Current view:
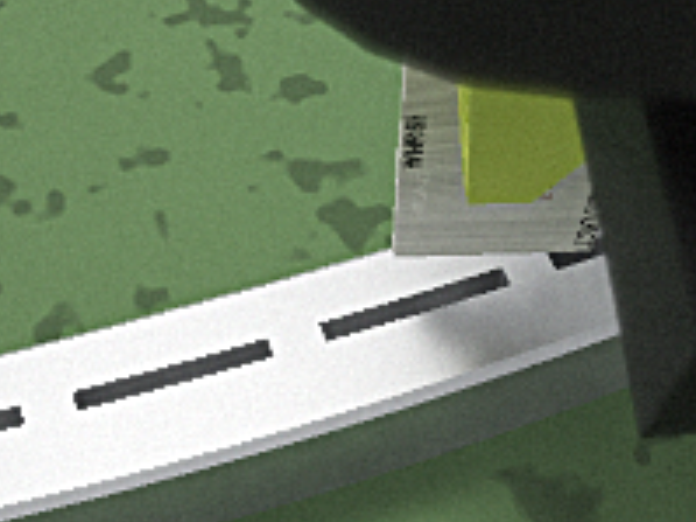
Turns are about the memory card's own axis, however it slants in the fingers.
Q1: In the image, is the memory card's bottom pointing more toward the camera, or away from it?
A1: away
